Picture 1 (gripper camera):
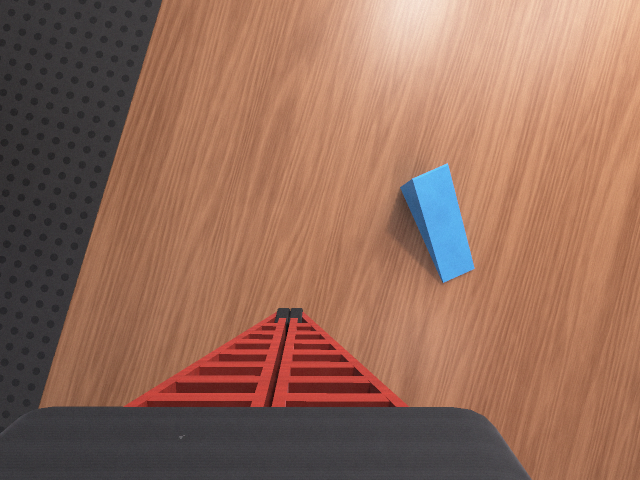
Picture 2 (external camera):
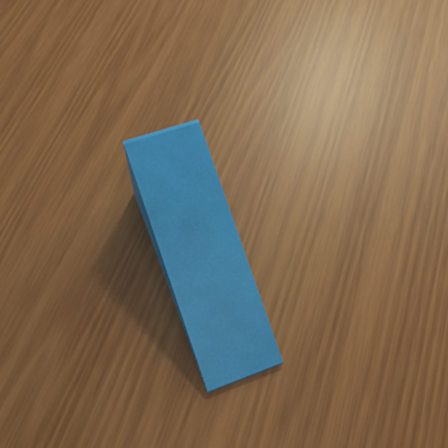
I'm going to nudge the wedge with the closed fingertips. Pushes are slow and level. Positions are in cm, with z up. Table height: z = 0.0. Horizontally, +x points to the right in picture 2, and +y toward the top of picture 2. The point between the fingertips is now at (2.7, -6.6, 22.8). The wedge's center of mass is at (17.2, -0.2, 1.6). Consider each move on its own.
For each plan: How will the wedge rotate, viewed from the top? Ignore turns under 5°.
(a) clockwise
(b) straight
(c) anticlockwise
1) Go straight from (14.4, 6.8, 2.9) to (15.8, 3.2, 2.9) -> b
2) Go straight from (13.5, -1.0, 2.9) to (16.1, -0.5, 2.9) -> b
